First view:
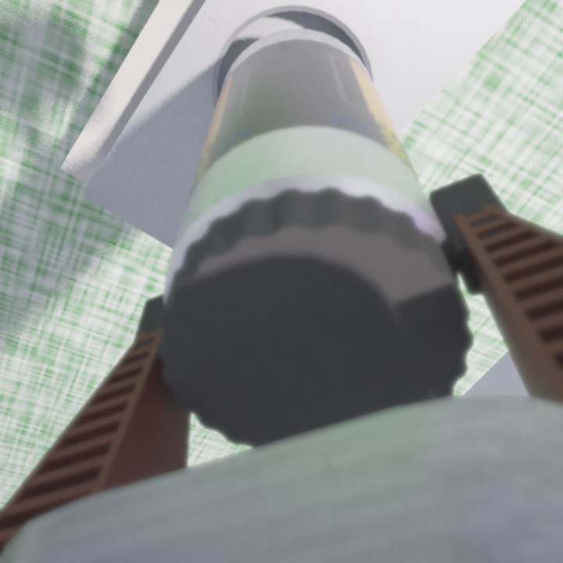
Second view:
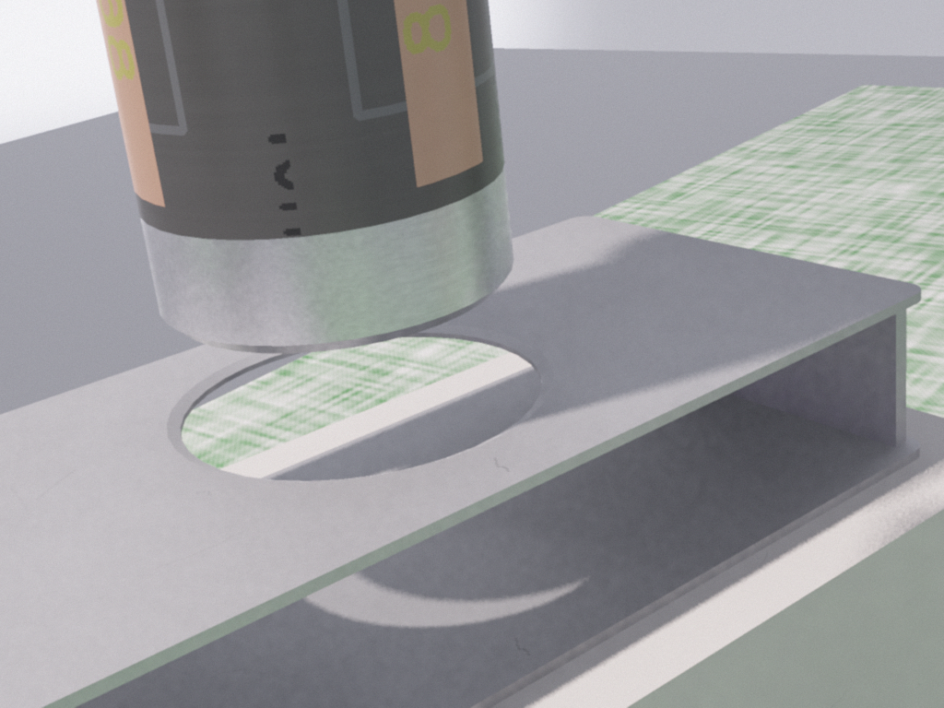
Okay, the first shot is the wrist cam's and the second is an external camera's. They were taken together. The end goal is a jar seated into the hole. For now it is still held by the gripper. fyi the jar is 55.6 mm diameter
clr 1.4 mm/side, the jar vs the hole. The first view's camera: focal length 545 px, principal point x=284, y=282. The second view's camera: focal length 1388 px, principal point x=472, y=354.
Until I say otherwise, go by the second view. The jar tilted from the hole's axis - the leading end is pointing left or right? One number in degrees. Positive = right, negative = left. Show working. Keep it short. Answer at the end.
Leading end at x=338, y=289
30 mm back along its center line: x=310, y=100
If it were straight, that would be at x=309, y=99
The difference has a component of 0.5 px right
At about 6.73 px/mm, that's 0.5 / 6.73 = 0.1 mm
Its back end leans asin(0.1 / 30) = 0° that way
=> 0
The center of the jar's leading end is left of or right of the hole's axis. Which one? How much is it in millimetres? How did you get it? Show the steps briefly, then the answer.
Leading end at x=338, y=289, hole at x=361, y=392
Gap along the axis ≈ 17.7 mm
Pushed straight in, it lands at x=354, y=392
Its miss has a component of 6.2 px left
Scale that way ≈ 6.22 px/mm
Offset = 6.2 / 6.22 = 1.0 mm
=> Left, 1.0 mm
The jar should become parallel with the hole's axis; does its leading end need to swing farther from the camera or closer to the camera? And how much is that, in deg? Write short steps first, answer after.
If it were straight, the jar would be seen about 72° from end-on
It's seen about 71° from end-on
Its back end leans 72 - 71 = 1° closer to the camera, so its leading end points farther from the camera
=> Closer, 1°
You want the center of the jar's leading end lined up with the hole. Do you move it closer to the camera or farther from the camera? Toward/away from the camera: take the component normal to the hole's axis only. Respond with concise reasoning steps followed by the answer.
The second view: leading end at x=338, y=289, hole at x=361, y=392
The first view: leading end at x=297, y=111, hole at x=292, y=94
Let g be the gap along the axis, d the offset away from the second view's camera, and s the offset to the right in the second view
s ≈ -1.0 mm
In the second view it looks 16.7 mm out along the axis: 0.93 g + 0.38 d = 16.7
In the first view it looks 5.8 mm out along the axis: 0.31 g + 0.92 d + 0.25 s = 5.8
Solving: g = 17.7 mm, d = 0.6 mm
=> Closer
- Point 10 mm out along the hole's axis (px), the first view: x=293, y=102
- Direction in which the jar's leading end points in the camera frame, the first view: [0.00, -0.58, 0.81]
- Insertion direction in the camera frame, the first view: [-0.01, -0.60, 0.80]
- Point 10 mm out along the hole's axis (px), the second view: x=352, y=335
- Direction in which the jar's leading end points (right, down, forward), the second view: [0.10, 0.92, 0.38]
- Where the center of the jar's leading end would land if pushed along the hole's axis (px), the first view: x=295, y=95
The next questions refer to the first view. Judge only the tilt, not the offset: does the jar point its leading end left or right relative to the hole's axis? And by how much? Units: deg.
0°
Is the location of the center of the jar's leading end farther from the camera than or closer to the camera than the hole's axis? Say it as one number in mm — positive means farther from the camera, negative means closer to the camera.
0.5
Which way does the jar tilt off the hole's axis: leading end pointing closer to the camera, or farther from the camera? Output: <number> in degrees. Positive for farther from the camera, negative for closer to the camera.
1
